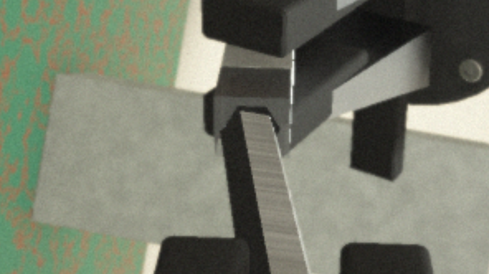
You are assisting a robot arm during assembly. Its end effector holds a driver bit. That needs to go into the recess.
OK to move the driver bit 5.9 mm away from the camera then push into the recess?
No. Swing the driver bit's tail end 10° left, pivoting on its tip. Twist it 13° counterclockwise, as seen from its tail end. Then make that move, and slide it straight in.
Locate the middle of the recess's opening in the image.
(252, 128)
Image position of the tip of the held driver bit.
(248, 133)
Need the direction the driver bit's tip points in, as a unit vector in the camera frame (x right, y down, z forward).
[-0.12, -0.42, 0.90]
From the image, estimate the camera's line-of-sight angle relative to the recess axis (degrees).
30°
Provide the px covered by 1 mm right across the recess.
7.3
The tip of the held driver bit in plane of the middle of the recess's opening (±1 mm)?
No
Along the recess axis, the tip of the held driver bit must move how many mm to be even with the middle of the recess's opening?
11.8 mm
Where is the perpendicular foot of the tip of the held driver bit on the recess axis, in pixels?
(246, 174)
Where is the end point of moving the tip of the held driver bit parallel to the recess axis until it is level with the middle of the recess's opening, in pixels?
(254, 89)
